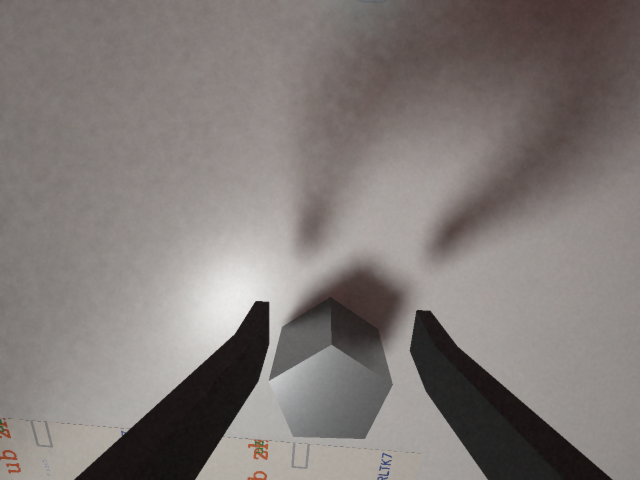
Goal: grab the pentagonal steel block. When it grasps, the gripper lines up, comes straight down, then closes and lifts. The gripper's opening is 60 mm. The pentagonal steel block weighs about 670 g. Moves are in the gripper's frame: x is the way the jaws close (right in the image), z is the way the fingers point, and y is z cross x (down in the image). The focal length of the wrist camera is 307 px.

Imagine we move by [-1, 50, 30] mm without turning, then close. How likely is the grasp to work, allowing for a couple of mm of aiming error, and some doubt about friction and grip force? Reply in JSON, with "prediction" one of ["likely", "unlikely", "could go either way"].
{"prediction": "likely"}

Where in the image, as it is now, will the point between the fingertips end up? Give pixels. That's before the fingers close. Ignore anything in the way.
[331, 372]

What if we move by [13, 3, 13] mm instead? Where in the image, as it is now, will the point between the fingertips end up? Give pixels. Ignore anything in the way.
[368, 318]

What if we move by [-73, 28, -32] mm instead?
[131, 436]

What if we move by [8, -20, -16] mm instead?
[369, 305]

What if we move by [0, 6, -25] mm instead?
[342, 385]

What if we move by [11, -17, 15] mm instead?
[366, 276]

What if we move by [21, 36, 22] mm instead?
[373, 363]

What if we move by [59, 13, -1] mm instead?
[478, 362]

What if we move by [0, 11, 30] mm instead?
[337, 312]
